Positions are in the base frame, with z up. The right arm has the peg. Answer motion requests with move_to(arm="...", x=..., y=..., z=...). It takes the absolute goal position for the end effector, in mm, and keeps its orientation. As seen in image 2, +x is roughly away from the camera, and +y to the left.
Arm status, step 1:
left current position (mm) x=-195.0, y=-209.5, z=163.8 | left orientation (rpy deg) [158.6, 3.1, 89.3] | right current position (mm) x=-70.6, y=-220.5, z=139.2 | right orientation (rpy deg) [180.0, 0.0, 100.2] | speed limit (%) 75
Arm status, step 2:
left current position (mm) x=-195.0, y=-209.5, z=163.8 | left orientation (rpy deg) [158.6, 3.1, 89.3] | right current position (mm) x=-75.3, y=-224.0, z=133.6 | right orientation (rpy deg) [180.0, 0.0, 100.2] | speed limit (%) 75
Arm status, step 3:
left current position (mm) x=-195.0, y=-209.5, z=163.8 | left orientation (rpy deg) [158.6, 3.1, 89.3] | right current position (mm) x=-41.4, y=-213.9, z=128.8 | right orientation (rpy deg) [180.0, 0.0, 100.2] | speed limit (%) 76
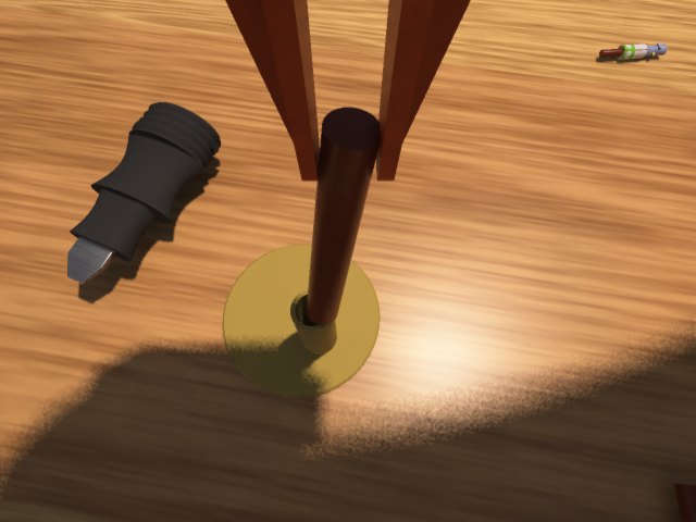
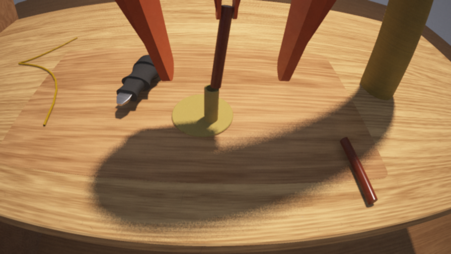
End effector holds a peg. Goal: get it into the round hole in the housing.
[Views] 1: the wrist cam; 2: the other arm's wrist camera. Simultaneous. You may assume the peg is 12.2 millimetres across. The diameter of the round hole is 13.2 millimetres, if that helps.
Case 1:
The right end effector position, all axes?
x=-41.4, y=-213.9, z=128.8
